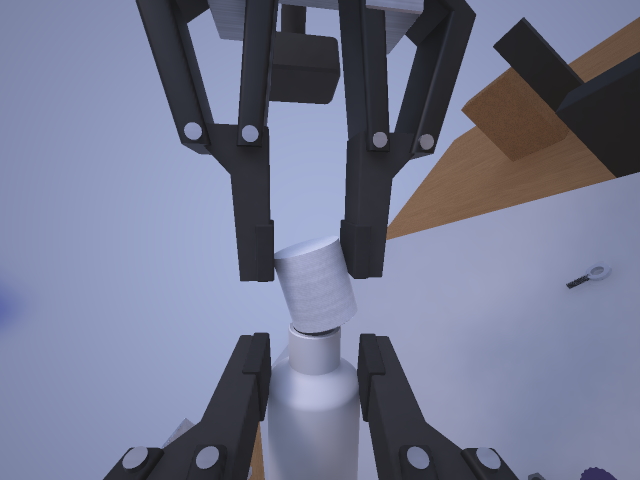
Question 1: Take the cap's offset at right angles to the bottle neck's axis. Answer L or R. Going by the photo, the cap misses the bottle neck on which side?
R

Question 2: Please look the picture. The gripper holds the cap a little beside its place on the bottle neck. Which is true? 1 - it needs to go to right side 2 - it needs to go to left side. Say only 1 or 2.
2

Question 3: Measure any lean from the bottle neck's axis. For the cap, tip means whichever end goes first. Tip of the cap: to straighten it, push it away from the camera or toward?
Toward

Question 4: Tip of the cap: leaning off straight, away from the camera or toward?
Away

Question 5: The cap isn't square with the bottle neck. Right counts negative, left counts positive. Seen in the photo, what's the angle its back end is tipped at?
17°
